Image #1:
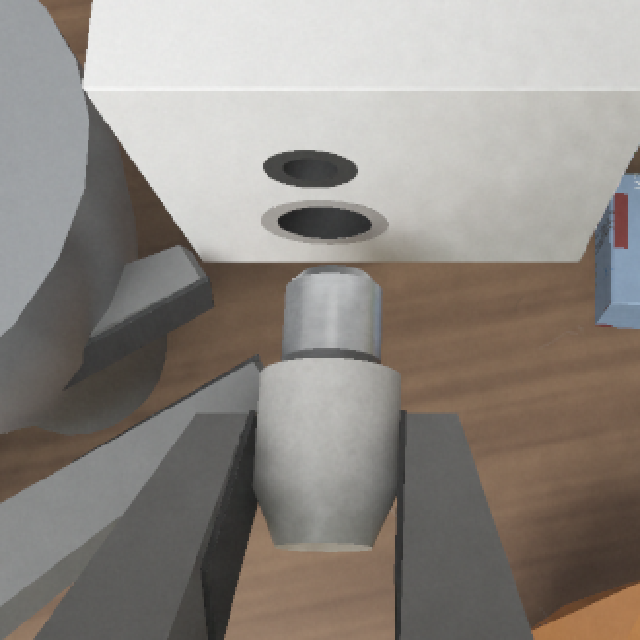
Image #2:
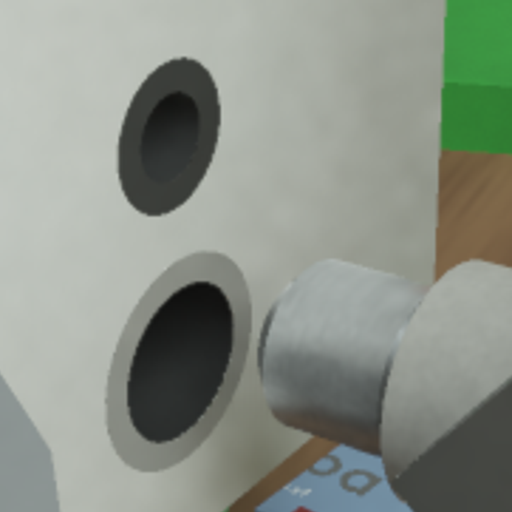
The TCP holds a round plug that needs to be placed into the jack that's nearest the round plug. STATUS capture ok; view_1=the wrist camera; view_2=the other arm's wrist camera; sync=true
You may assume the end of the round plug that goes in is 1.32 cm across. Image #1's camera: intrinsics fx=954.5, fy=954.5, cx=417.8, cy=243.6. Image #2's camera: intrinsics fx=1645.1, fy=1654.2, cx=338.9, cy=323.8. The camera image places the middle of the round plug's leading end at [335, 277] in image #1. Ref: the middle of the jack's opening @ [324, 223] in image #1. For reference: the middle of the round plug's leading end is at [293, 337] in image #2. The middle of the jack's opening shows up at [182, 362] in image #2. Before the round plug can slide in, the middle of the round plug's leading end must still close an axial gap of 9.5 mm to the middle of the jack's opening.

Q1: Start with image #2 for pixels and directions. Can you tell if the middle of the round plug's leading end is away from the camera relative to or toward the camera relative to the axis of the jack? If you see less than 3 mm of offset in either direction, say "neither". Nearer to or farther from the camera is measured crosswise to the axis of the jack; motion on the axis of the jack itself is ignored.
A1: neither
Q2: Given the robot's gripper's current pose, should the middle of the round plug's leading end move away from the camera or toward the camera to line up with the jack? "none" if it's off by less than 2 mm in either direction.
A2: none
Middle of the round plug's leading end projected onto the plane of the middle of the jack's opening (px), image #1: [336, 212]
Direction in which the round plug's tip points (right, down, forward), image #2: [-0.82, -0.24, 0.51]
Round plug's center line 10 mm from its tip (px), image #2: [403, 370]
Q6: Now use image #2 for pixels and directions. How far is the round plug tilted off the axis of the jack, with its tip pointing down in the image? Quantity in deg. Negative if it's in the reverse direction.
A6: 3
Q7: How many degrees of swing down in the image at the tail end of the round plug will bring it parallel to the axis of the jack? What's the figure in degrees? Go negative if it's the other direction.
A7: 3
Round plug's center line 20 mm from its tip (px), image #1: [329, 422]
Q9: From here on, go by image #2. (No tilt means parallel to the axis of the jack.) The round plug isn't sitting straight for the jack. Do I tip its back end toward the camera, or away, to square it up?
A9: Away
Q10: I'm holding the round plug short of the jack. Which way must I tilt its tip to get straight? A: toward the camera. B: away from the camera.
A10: A
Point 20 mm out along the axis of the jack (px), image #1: [320, 359]
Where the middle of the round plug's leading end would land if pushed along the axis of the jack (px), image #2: [196, 301]
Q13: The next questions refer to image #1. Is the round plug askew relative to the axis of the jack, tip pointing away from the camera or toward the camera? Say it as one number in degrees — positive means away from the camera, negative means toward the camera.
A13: 4
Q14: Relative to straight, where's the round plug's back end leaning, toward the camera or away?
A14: It's leaning toward the camera.
